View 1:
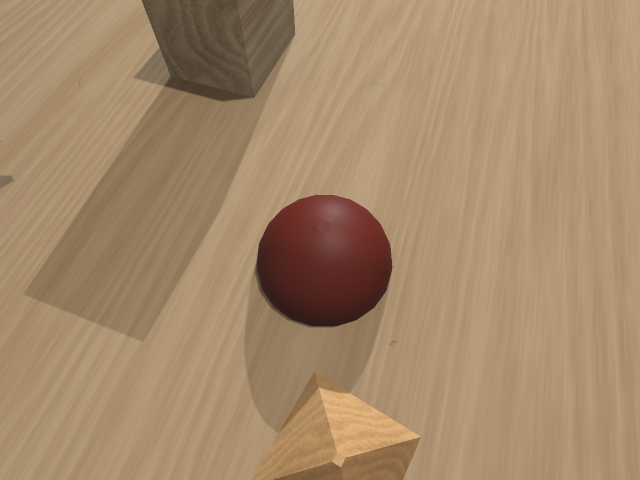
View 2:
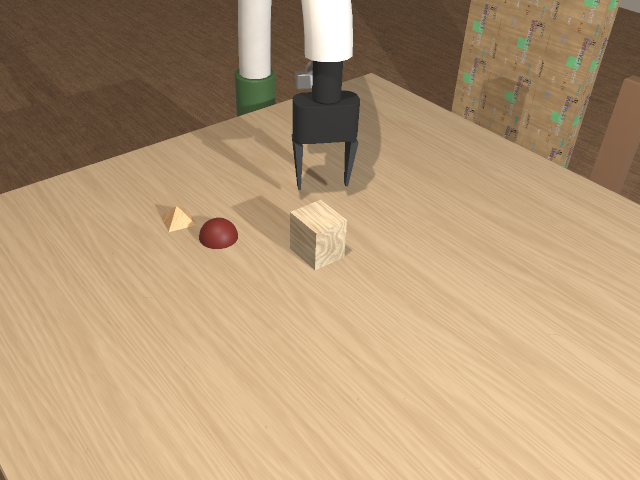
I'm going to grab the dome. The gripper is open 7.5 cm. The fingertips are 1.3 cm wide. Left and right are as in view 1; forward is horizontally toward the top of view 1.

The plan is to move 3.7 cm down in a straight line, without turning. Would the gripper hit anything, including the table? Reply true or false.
true
